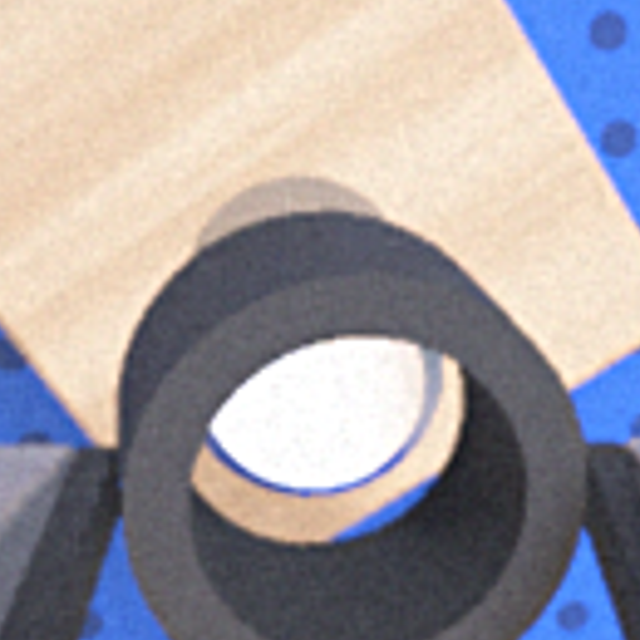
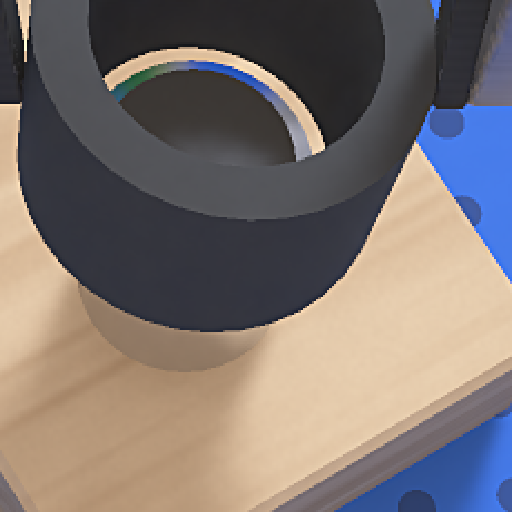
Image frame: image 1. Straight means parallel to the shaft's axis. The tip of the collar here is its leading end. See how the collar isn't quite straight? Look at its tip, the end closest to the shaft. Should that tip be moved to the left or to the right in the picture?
Right
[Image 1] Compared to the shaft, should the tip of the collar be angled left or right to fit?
Right.
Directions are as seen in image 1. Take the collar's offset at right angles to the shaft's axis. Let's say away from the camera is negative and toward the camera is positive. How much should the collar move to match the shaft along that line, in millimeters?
+1.1 mm
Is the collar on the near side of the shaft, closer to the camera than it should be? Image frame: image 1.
No
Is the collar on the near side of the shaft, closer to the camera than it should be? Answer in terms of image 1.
No
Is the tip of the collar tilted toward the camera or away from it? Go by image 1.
away
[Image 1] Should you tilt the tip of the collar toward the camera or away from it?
toward
